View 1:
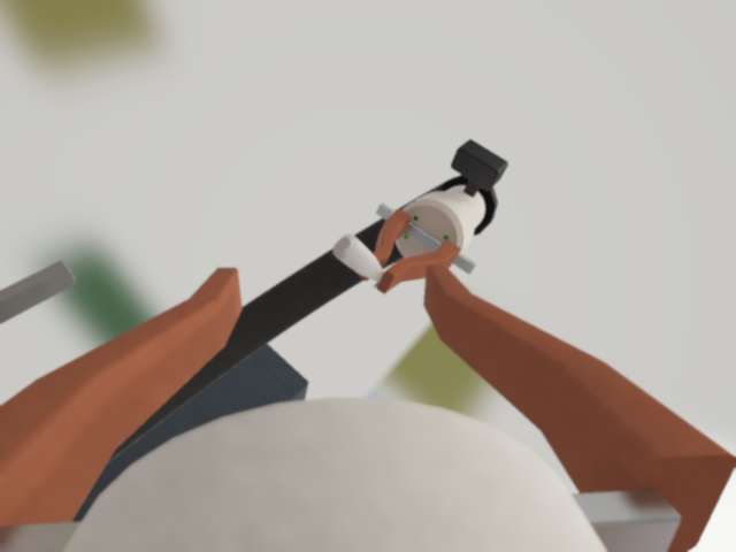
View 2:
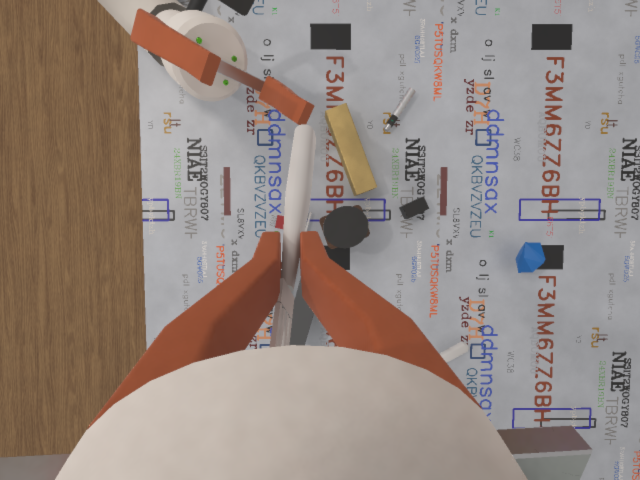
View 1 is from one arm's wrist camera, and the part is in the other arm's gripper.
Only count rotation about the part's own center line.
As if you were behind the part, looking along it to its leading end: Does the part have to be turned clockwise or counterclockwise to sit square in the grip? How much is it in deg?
Clockwise, 13°
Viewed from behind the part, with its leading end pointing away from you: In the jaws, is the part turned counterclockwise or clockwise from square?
Counterclockwise
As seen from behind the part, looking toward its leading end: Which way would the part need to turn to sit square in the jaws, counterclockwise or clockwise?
Clockwise
